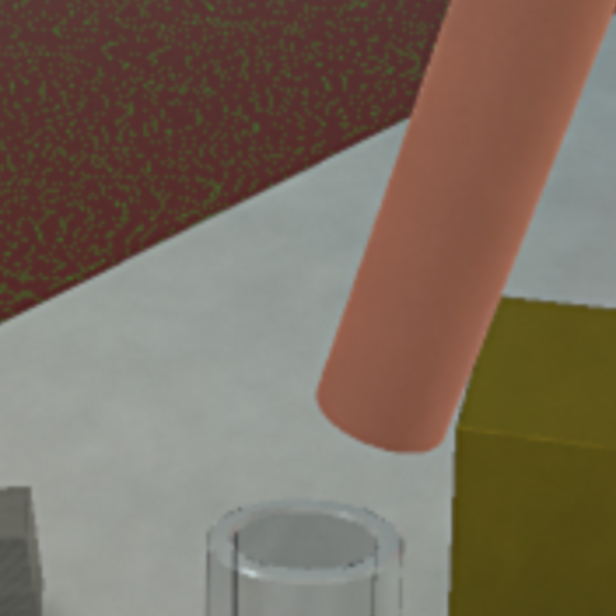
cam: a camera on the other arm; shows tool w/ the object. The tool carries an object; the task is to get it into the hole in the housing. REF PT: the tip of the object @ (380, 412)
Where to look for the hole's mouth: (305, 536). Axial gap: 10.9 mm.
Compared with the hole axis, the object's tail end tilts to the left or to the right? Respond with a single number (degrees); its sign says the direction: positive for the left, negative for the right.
-16
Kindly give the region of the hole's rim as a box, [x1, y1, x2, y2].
[234, 508, 376, 567]
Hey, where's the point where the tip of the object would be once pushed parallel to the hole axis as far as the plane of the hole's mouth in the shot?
(377, 513)
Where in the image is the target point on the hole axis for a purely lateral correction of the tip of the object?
(307, 431)
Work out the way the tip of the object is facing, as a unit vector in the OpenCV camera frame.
[-0.27, 0.87, 0.42]
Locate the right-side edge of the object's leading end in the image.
(445, 430)
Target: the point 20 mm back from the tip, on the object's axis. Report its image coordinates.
(444, 240)
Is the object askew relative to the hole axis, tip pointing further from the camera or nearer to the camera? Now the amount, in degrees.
Further, 12°
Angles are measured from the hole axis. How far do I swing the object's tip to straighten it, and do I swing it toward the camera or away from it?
12°, toward the camera
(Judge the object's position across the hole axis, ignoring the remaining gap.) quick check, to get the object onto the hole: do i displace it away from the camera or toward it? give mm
toward the camera, 6.5 mm
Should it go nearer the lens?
Yes
